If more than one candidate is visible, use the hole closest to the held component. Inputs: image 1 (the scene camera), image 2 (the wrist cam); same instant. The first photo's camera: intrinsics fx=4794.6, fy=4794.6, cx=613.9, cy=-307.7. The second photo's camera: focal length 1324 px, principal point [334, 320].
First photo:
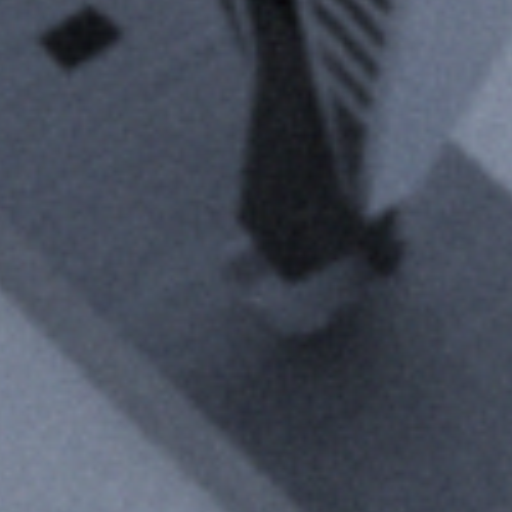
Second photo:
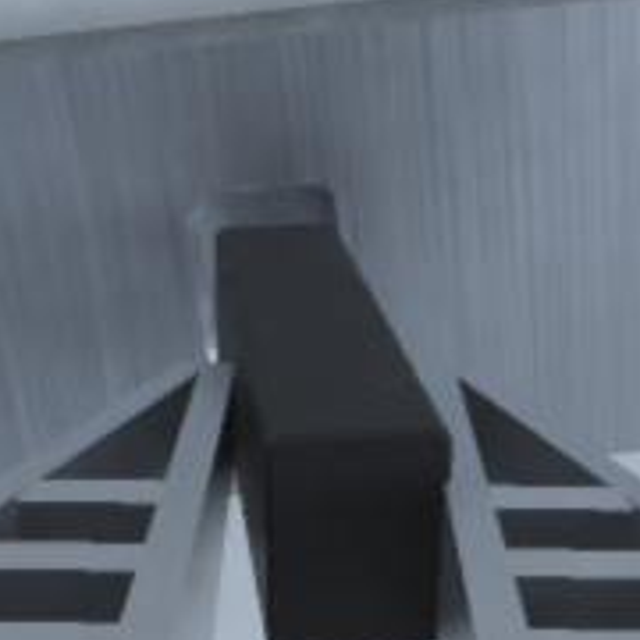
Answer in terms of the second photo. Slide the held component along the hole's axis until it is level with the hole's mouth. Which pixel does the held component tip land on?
[277, 278]
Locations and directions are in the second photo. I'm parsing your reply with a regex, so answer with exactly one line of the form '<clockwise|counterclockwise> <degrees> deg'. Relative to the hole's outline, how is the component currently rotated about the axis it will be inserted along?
clockwise 7 deg
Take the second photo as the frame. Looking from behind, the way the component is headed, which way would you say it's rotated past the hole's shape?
Clockwise.
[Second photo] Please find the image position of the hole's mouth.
[274, 278]
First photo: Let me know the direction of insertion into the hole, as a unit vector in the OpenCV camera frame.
[-0.04, 0.68, 0.73]
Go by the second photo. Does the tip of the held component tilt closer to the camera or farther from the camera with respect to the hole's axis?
farther
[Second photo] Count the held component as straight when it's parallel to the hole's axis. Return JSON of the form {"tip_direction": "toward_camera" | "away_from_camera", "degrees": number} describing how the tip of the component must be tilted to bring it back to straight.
{"tip_direction": "toward_camera", "degrees": 2}
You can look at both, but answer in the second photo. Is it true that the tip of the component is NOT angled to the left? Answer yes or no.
no
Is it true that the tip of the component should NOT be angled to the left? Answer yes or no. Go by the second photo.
yes
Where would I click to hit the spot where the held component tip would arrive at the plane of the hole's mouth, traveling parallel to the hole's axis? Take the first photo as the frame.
[316, 259]
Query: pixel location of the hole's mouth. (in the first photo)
[314, 257]
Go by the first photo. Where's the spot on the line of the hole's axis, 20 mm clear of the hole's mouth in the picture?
[312, 115]
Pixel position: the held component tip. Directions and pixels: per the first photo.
[316, 222]
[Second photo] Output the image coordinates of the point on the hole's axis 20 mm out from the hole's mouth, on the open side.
[271, 394]
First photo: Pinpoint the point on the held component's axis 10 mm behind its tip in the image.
[326, 159]
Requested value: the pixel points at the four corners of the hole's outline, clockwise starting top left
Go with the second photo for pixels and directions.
[191, 200], [333, 184], [352, 353], [217, 367]
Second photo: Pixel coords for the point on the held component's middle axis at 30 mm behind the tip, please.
[345, 506]
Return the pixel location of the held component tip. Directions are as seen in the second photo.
[276, 304]
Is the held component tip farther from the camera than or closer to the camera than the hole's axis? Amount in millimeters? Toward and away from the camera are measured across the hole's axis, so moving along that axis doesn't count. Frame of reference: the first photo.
closer, 0.2 mm
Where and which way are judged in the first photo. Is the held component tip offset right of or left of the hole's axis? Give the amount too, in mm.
right, 0.1 mm
